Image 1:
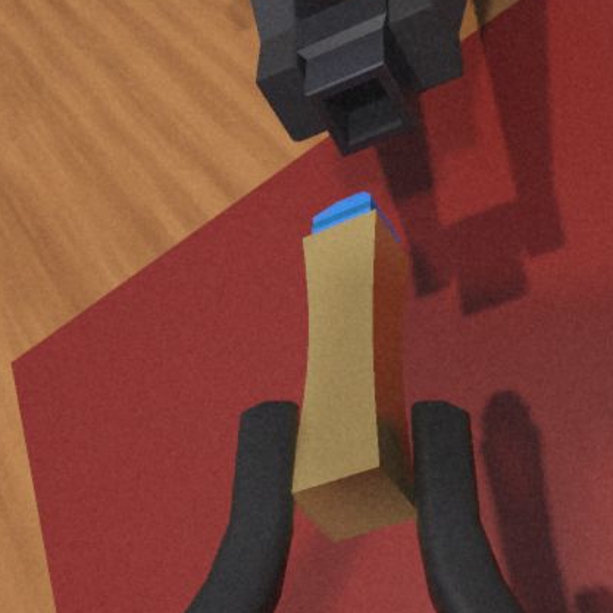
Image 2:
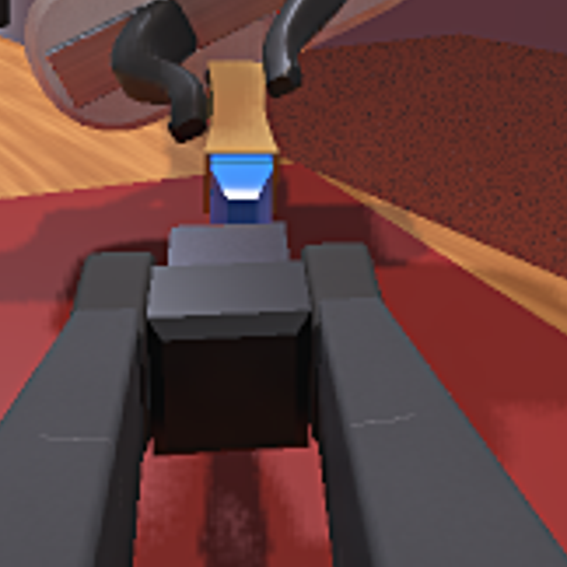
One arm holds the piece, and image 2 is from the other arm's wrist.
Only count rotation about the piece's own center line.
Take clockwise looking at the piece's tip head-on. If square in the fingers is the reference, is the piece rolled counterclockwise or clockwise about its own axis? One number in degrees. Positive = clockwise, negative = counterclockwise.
+28
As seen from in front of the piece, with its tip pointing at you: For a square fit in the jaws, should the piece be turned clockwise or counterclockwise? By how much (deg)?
Counterclockwise, 28°
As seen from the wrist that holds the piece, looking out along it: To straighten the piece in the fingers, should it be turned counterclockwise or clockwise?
Clockwise
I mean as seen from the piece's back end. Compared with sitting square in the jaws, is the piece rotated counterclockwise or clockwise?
Counterclockwise
